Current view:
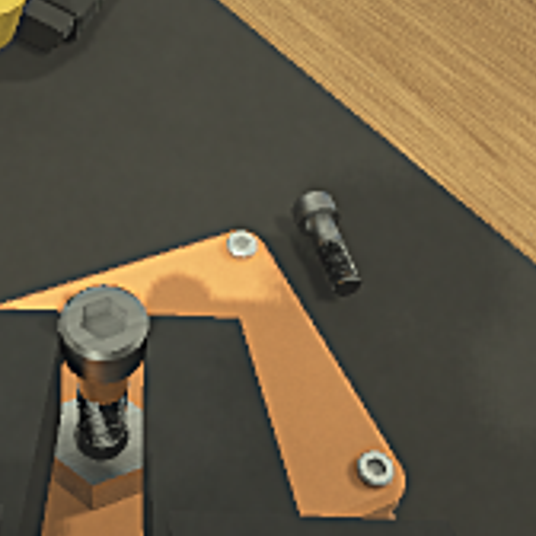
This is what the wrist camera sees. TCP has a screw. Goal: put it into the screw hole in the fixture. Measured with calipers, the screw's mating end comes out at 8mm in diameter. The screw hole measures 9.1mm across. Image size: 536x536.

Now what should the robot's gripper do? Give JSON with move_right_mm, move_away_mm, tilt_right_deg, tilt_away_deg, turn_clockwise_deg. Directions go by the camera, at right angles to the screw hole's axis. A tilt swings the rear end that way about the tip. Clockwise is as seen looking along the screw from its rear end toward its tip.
{"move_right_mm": 0.0, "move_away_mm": 0.0, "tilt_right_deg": 0, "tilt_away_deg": 0, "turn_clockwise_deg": 0}
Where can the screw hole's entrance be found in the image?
(101, 434)
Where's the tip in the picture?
(101, 426)
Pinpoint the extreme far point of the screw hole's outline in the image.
(102, 409)
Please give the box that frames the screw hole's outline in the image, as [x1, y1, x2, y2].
[73, 409, 129, 460]
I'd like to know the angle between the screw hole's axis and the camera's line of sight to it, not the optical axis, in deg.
27 deg
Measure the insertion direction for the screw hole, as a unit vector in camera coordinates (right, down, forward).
[-0.04, 0.68, 0.73]
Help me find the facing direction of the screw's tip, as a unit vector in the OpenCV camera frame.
[-0.04, 0.68, 0.73]
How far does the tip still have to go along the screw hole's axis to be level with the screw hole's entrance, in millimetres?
3.0 mm
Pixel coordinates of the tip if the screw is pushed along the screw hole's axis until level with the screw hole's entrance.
(101, 434)
